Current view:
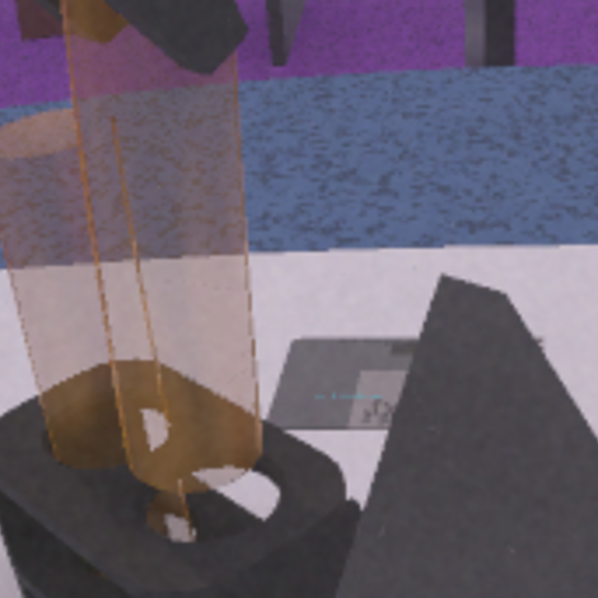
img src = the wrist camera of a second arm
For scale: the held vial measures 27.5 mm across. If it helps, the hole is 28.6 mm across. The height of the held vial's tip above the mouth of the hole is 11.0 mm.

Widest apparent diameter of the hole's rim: 137 px
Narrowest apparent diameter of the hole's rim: 82 px
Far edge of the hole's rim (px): (202, 453)
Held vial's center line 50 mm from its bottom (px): (168, 229)
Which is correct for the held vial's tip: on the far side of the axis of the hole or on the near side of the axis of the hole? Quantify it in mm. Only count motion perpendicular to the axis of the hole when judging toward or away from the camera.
Near side, 0.5 mm
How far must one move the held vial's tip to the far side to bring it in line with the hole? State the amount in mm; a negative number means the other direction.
0.5
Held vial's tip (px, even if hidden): (195, 451)
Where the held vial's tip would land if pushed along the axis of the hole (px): (203, 495)
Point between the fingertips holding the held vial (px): (163, 39)
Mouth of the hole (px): (209, 492)
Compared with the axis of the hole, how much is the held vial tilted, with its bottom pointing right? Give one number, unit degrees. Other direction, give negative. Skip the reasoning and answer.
-3
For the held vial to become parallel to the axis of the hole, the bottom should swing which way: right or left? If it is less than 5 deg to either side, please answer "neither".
neither
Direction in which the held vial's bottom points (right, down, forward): [-0.04, 0.74, 0.67]
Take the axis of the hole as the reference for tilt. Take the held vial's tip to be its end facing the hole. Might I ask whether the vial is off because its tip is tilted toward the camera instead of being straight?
No
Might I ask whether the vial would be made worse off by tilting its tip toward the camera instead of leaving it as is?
No
